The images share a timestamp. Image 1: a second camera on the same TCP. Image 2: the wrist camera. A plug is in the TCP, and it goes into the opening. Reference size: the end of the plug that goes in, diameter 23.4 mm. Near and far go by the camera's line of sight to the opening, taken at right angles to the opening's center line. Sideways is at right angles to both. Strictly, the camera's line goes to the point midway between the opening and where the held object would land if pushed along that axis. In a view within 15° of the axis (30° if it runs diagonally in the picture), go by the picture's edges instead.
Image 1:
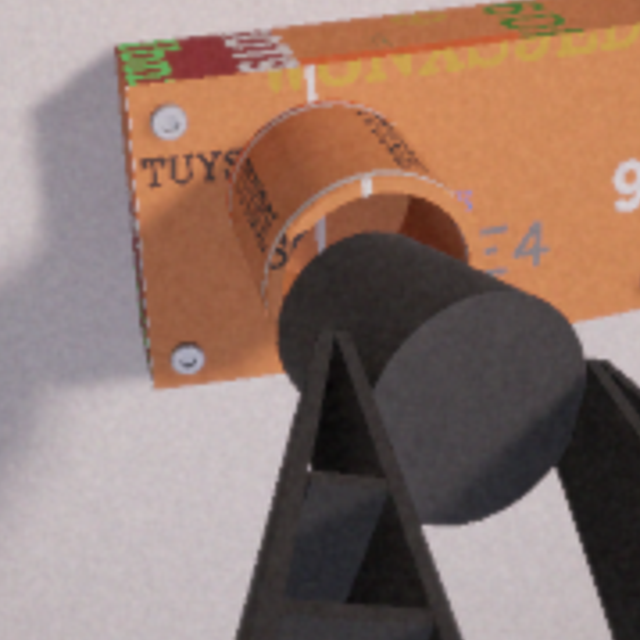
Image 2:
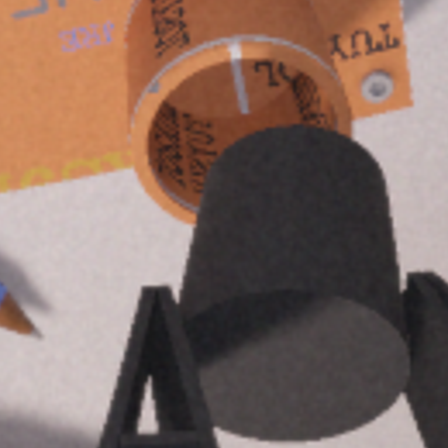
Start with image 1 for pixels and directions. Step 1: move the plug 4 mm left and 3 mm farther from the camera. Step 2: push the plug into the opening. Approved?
No. That move goes the wrong way. Tilt the plug's back end 12 deg left, pivoting on its leading end. Move the plug 4 mm right and 3 mm farther from the camera. Then guide it straight in.
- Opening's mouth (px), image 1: (378, 282)
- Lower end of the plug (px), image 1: (364, 322)
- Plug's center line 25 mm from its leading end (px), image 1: (472, 407)
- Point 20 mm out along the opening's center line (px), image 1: (426, 363)
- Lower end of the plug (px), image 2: (295, 196)
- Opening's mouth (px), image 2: (243, 143)
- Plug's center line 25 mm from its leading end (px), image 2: (287, 361)
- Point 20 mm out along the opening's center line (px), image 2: (262, 238)
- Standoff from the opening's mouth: 11 mm
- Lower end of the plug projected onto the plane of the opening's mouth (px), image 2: (282, 144)
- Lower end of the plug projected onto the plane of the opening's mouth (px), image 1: (341, 278)
